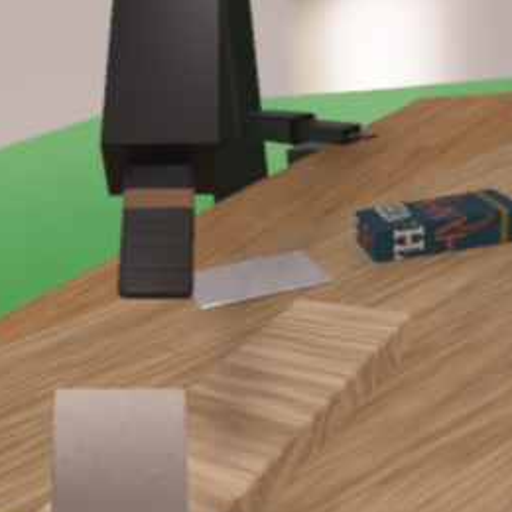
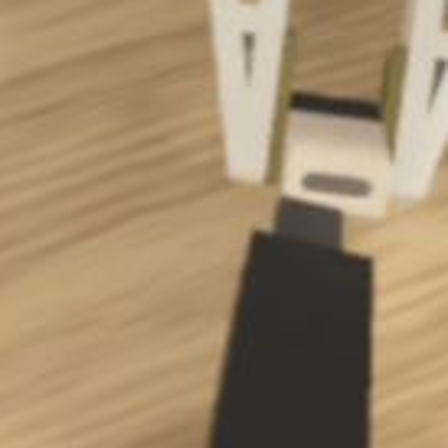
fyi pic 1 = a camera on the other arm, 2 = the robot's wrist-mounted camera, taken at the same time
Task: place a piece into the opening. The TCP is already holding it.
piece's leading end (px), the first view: (154, 295)
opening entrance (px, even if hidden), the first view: (120, 396)
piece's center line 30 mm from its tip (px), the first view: (164, 63)
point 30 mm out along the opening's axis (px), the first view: (120, 123)
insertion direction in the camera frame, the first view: [0.00, 0.95, -0.31]
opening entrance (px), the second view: (336, 186)
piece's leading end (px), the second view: (310, 208)
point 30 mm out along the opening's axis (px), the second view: (349, 306)
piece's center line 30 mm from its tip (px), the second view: (291, 372)
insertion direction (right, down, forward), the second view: [0.04, -0.55, 0.83]
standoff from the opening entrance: 9.8 mm
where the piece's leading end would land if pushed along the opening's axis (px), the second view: (308, 175)
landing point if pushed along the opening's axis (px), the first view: (156, 393)

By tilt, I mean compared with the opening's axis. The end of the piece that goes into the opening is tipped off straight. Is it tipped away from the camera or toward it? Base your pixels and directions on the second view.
toward

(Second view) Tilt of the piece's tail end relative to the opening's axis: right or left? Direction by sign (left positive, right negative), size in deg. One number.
4.7

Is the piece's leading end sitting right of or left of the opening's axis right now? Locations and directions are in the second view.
left

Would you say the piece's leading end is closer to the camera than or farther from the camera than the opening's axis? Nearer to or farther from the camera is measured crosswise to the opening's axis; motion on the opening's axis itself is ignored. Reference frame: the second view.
closer

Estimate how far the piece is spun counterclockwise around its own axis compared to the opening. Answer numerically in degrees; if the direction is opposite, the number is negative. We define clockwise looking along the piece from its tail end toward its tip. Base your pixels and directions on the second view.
-5.4

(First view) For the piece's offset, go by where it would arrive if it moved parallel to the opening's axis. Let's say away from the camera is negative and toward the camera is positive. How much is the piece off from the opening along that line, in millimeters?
+0.8 mm

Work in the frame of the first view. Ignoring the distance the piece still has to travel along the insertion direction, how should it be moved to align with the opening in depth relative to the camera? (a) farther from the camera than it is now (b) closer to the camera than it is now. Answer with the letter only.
a
